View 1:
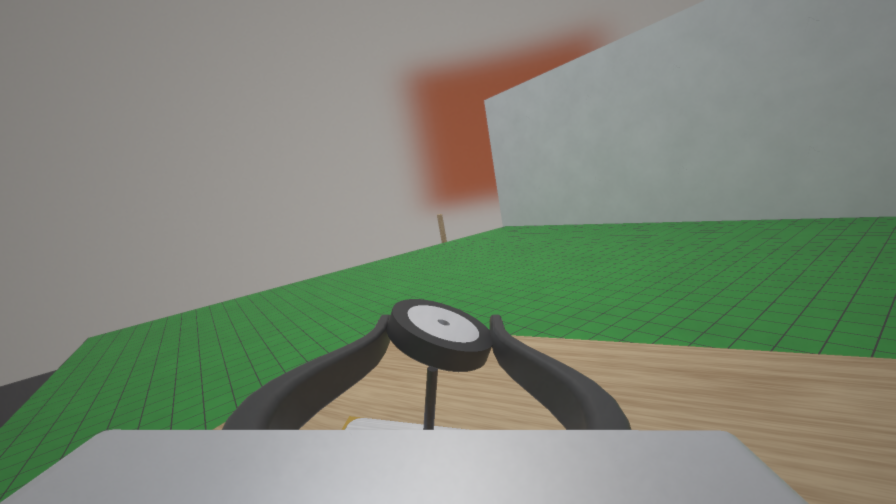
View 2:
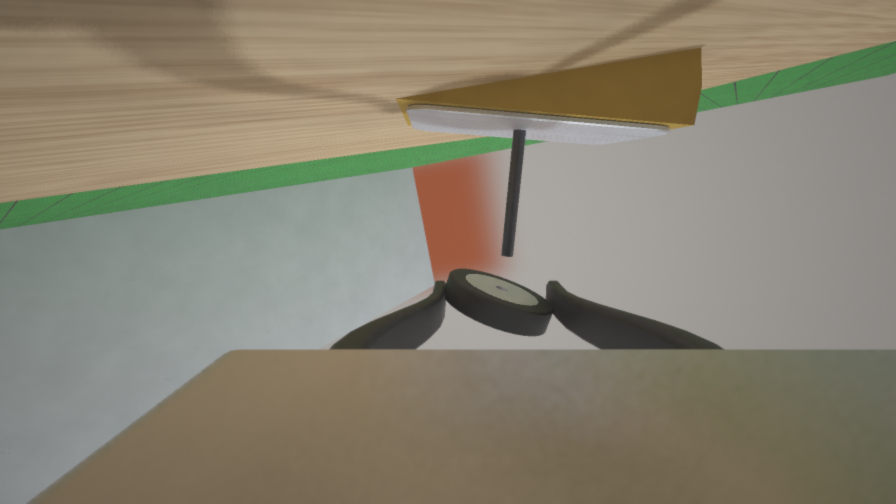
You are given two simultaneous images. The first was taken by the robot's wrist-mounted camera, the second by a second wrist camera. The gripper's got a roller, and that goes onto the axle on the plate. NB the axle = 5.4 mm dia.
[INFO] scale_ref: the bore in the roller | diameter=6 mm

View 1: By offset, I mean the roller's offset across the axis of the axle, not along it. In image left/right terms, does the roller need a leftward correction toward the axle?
Yes
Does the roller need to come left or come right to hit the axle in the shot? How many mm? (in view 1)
Left, 1 mm
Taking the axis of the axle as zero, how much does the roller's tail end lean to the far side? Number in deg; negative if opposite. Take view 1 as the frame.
-1
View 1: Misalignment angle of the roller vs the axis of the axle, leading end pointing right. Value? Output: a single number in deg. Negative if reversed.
-14
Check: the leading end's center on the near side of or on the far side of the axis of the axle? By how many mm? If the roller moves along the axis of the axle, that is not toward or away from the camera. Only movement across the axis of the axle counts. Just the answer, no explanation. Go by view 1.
Near side, 2 mm
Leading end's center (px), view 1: (437, 342)
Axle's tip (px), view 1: (432, 368)
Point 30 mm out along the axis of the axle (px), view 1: (436, 309)
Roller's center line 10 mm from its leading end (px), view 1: (443, 322)
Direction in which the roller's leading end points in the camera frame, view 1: [-0.31, 0.93, 0.19]
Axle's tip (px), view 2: (507, 255)
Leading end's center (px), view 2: (501, 288)
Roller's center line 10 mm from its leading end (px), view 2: (494, 308)
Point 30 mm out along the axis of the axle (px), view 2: (500, 318)
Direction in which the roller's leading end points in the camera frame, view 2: [0.31, -0.93, -0.18]
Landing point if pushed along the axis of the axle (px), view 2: (504, 256)
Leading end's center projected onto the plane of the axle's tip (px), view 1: (435, 371)
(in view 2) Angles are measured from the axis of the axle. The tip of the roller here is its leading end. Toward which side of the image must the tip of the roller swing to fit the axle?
Left
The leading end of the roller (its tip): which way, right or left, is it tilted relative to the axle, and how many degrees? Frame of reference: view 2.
Right, 14°
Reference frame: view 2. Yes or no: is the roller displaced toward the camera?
Yes
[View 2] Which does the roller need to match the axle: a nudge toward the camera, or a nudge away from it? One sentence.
It needs a nudge away from the camera.
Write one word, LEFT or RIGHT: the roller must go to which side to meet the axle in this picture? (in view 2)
RIGHT
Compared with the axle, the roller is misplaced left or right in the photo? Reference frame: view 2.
Left
